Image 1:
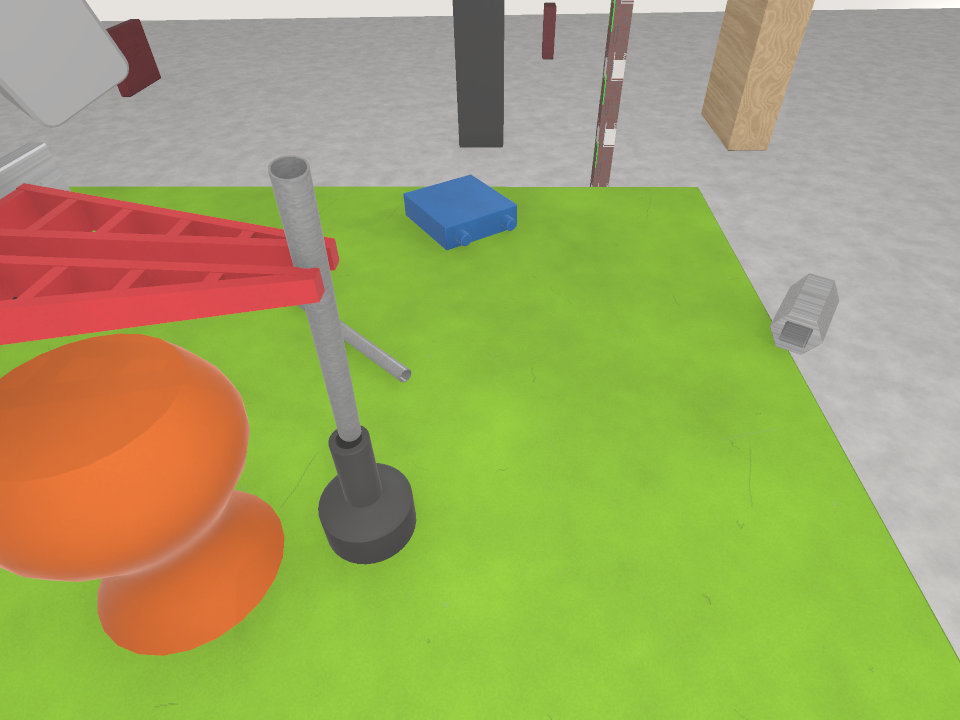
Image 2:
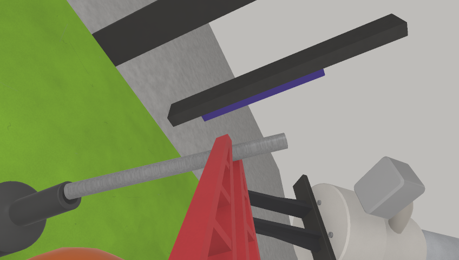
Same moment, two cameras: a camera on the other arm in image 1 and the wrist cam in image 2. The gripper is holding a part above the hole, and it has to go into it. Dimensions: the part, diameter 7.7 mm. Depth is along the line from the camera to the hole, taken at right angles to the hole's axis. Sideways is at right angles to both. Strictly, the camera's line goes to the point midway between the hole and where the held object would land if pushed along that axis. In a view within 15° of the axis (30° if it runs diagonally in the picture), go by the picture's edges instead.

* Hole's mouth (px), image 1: (348, 438)
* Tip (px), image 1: (349, 431)
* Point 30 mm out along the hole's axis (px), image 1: (331, 374)
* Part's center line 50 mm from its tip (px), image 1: (329, 344)
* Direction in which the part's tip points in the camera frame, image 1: [-0.08, 0.58, 0.81]
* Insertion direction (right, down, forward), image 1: [0.02, 0.75, 0.67]
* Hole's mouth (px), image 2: (70, 195)
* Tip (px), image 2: (69, 191)
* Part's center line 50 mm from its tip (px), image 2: (170, 167)
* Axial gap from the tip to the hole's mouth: 1.1 mm
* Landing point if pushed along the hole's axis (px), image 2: (67, 192)
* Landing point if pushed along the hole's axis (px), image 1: (350, 433)

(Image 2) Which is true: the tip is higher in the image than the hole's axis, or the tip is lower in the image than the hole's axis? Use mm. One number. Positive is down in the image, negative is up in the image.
-1.9

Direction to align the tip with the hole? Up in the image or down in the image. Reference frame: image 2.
Down

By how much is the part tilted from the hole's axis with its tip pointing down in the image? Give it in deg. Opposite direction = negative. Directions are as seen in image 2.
-7

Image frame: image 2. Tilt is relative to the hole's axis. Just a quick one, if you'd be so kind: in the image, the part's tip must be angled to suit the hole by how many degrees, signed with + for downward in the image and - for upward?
+7°

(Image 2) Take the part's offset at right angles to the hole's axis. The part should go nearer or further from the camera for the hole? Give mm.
Further, 1.3 mm.

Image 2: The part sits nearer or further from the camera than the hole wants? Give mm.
Nearer, 1.3 mm.

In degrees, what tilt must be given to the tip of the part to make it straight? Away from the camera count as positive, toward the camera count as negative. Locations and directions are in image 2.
+13°

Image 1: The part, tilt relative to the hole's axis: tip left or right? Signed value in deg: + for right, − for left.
-1
